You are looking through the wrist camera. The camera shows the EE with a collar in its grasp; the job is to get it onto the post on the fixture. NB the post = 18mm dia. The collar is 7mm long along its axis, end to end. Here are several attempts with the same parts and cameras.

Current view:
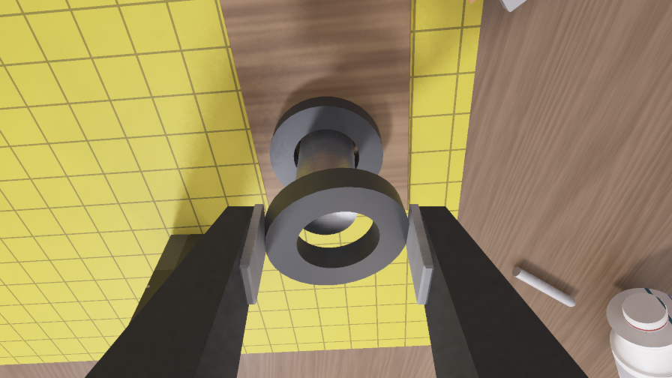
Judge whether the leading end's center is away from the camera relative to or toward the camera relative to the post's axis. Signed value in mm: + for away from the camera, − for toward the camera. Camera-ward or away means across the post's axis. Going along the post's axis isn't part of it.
0.4
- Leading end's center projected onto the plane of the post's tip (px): (334, 212)
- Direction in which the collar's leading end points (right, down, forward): [-0.14, -0.65, 0.74]

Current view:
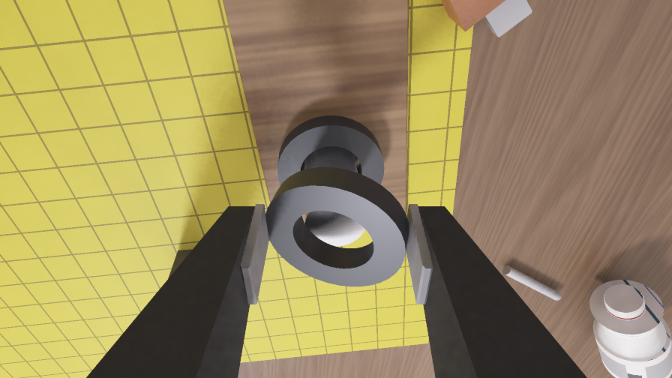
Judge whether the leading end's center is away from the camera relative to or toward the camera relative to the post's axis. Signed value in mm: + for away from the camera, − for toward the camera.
-7.7
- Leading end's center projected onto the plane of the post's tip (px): (338, 203)
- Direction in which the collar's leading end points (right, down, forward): [0.26, -0.64, 0.72]

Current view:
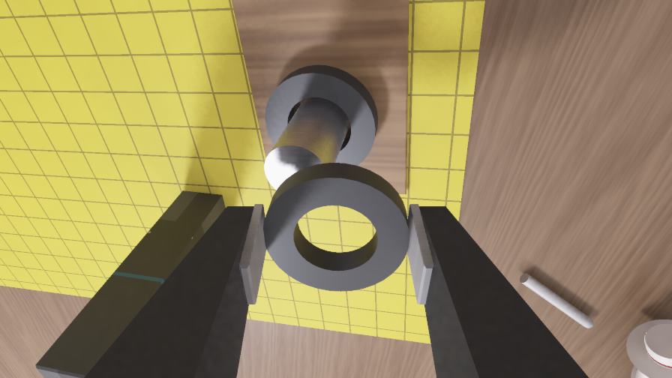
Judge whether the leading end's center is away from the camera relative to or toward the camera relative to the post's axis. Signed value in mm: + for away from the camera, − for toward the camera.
3.7
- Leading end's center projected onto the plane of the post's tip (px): (343, 204)
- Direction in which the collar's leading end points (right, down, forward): [0.07, -0.54, 0.84]

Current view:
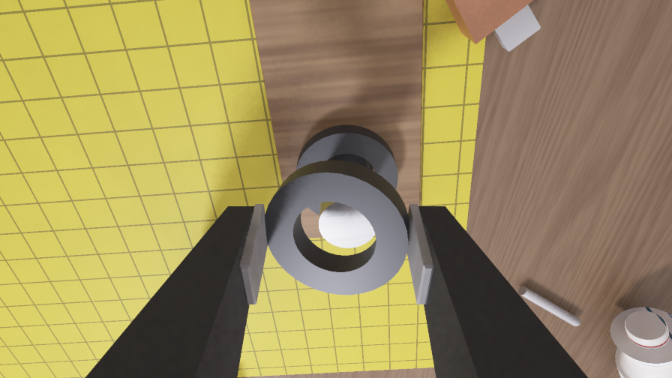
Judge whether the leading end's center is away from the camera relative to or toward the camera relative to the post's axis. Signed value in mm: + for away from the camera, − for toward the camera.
-9.5
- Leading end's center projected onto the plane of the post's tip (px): (339, 198)
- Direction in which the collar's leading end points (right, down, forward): [0.20, -0.46, 0.86]

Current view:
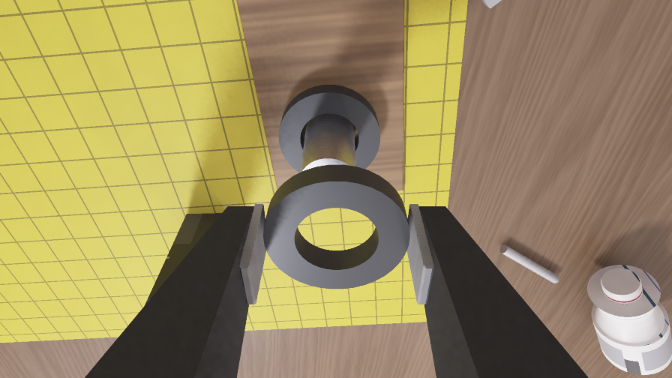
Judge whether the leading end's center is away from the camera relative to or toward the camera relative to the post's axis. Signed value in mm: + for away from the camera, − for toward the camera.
-2.2
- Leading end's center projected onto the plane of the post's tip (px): (336, 177)
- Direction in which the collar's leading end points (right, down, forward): [0.00, -0.59, 0.81]

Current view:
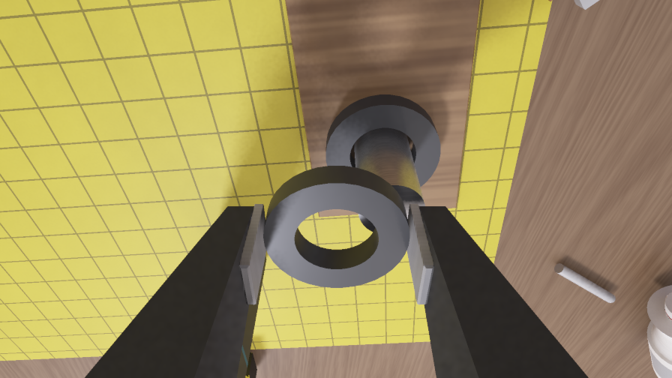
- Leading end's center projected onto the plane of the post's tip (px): (336, 214)
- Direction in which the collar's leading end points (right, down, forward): [0.00, -0.61, 0.79]

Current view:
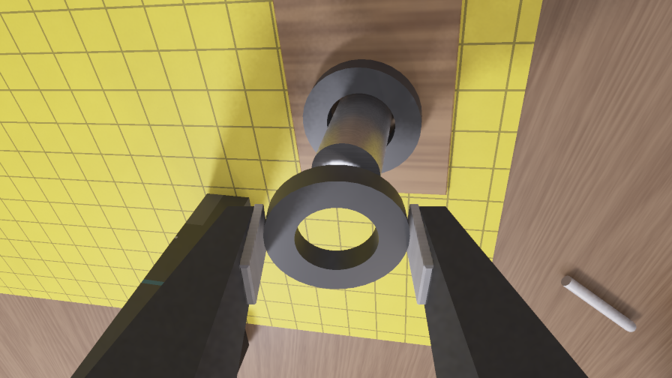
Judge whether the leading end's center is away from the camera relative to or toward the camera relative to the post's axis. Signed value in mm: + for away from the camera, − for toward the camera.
12.3
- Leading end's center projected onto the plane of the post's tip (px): (340, 210)
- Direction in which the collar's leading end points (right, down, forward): [0.00, -0.59, 0.81]

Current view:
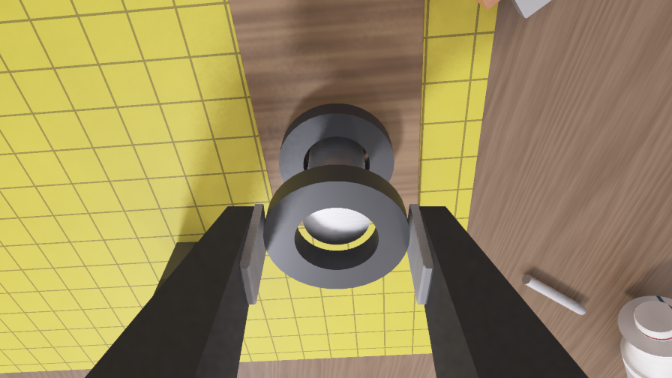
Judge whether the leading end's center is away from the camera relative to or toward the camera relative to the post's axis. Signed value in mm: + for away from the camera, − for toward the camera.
0.0
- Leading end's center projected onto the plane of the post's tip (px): (336, 220)
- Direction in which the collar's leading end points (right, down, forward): [0.00, -0.59, 0.81]
